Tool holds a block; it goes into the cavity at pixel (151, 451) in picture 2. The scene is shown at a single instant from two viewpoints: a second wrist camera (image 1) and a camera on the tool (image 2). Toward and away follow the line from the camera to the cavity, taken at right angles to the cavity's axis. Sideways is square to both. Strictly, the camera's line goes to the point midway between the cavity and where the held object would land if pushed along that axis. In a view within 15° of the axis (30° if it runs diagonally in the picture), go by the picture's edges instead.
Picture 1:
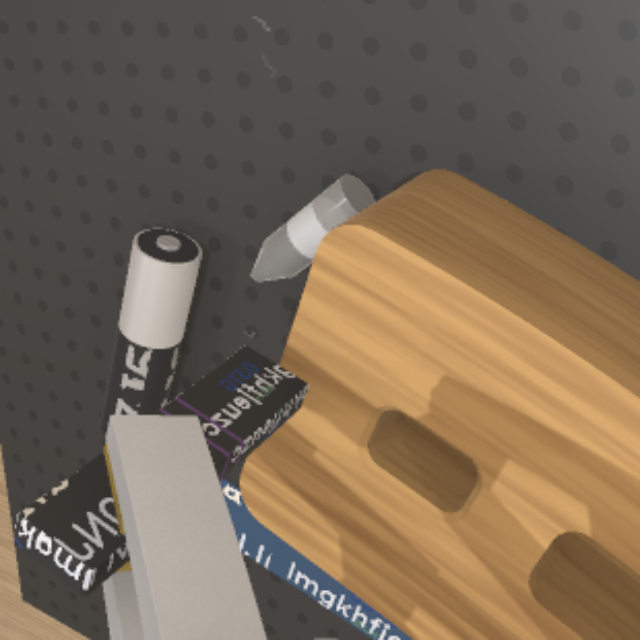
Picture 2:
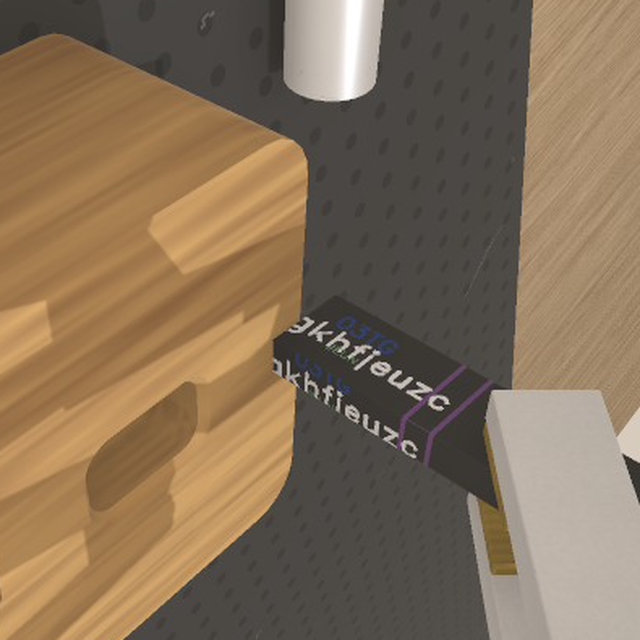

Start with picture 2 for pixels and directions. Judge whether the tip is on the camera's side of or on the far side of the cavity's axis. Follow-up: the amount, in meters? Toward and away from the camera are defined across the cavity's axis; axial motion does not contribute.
far side, 0.021 m
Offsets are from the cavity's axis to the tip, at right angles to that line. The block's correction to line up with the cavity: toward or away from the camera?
Toward
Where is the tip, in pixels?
(301, 330)
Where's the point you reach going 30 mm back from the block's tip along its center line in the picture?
(450, 418)
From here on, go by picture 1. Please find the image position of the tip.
(274, 375)
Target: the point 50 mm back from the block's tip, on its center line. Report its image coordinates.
(128, 494)
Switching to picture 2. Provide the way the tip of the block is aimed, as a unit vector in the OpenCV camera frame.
[-0.74, -0.51, 0.44]
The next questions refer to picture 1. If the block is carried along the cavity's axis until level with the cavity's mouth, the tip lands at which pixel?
(275, 374)
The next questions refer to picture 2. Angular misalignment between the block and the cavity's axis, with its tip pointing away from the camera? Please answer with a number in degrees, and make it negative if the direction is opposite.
+1
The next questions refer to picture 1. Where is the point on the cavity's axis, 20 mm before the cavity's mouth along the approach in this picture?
(374, 515)
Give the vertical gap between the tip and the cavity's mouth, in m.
0.000 m
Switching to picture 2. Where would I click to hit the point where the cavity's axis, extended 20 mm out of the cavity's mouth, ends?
(252, 519)
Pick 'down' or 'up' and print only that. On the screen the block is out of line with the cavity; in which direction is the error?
up
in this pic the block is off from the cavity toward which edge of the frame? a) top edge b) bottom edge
a
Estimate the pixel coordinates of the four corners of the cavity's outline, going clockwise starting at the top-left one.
(89, 461), (203, 375), (205, 442), (99, 527)
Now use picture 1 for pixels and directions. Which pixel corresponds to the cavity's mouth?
(418, 465)
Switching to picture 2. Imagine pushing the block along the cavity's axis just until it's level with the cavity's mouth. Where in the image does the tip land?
(299, 329)
